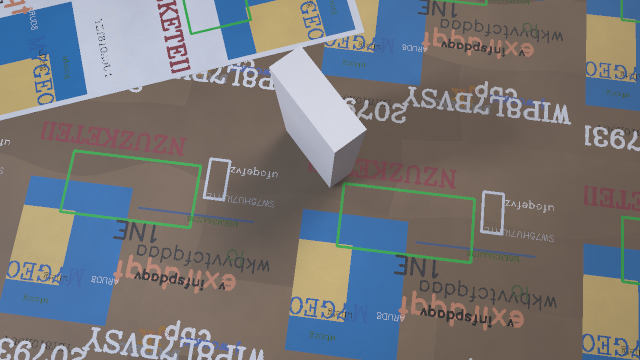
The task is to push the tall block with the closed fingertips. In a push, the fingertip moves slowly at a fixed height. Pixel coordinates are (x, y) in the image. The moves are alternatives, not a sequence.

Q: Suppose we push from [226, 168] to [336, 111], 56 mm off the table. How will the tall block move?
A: It starts to tip over.

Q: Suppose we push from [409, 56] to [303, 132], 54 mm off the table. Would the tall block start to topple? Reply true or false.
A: true
